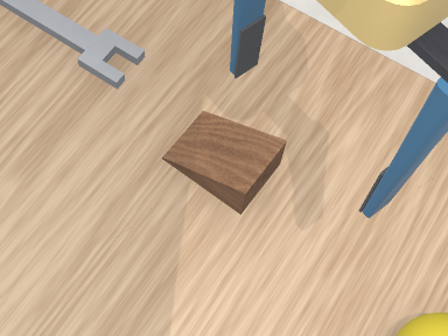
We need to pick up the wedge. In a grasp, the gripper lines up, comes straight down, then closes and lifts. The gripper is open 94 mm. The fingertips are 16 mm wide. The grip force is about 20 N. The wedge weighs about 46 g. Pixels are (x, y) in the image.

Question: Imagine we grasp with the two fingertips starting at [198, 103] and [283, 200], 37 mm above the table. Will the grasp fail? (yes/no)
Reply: yes
